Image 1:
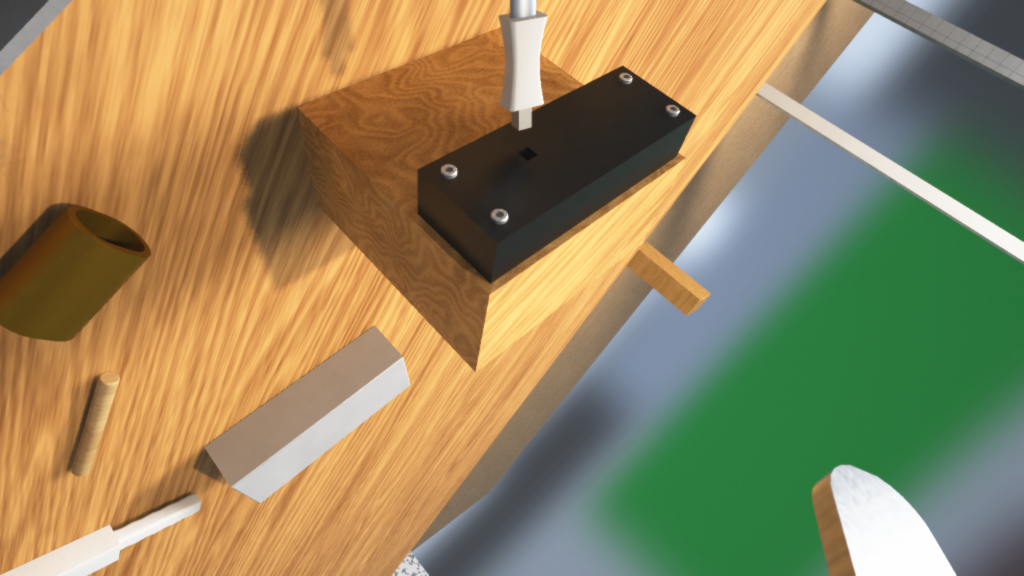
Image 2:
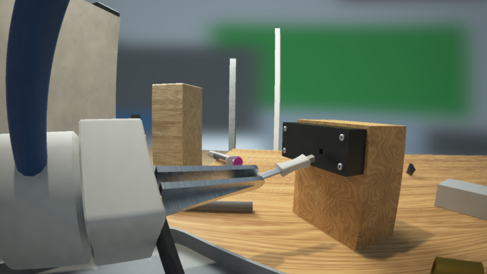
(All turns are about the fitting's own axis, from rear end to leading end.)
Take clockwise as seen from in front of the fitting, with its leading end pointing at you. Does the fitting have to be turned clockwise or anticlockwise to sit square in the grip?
anticlockwise

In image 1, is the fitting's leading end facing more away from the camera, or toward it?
away

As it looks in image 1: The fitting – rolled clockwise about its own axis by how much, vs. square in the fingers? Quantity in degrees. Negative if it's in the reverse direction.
-30

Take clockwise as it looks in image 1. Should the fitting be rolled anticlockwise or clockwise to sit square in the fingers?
clockwise

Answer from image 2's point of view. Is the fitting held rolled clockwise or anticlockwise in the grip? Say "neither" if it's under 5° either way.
anticlockwise
